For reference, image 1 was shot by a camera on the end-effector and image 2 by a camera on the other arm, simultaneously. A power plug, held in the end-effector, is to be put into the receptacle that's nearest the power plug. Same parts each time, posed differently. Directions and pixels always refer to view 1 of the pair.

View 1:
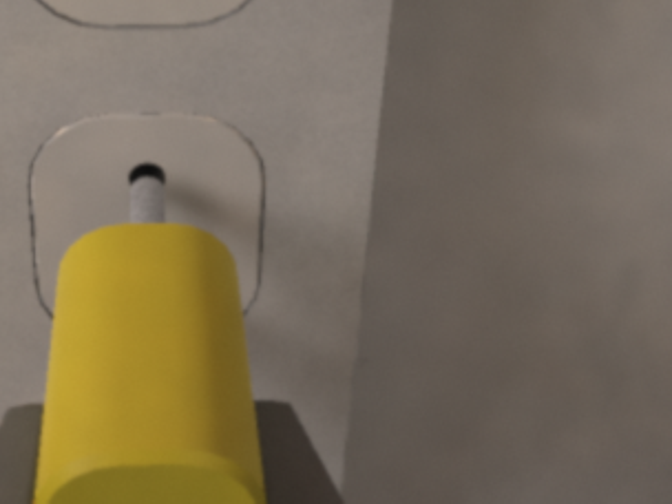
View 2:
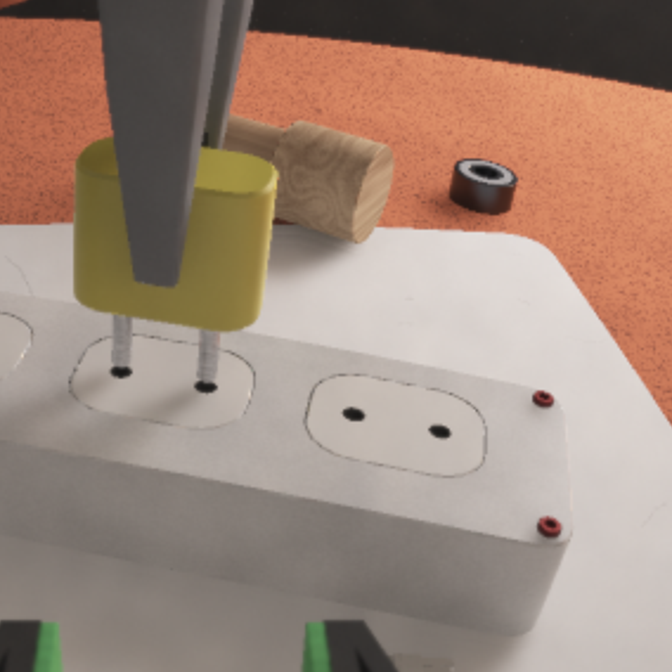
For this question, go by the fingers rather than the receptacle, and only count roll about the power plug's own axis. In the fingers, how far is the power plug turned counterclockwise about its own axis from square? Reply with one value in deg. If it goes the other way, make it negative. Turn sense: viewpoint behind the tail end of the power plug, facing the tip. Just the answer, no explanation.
0.0

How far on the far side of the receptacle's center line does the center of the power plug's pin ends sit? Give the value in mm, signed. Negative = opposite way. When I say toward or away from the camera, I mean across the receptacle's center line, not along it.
0

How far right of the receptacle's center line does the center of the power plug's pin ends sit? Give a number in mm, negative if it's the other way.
0
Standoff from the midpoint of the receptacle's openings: 2 mm

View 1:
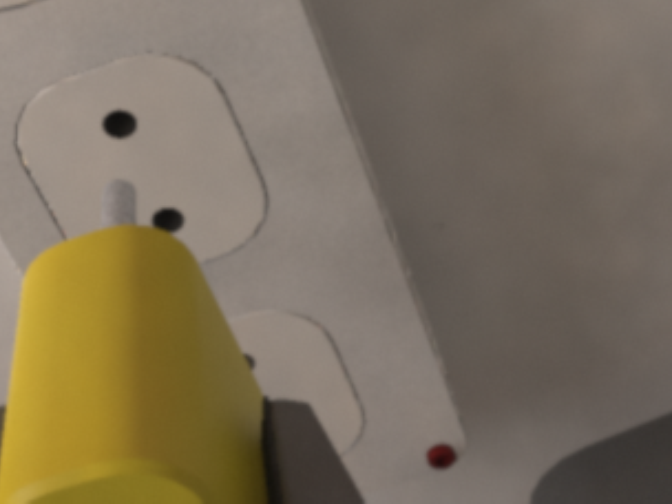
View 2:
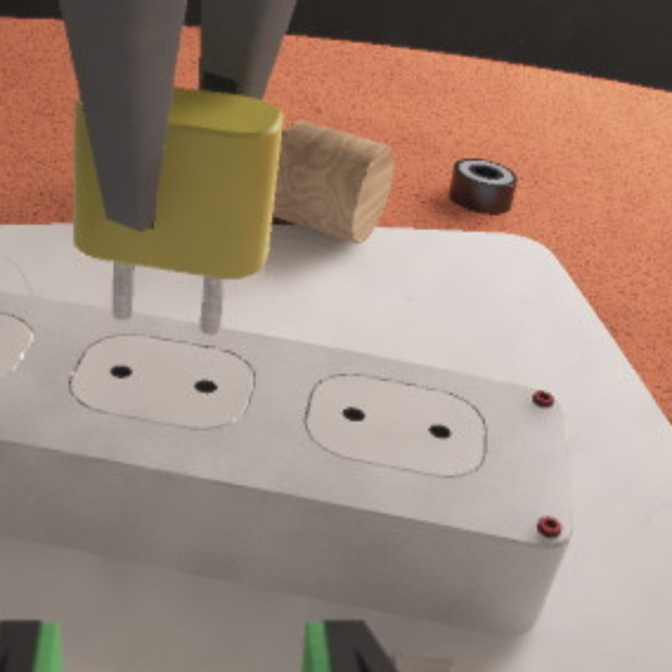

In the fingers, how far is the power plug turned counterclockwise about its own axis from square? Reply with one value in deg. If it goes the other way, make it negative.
21.4

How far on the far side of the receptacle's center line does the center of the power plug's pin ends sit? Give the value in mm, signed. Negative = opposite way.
0

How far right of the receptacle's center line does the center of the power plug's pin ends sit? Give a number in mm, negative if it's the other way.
0
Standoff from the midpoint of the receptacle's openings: 14 mm
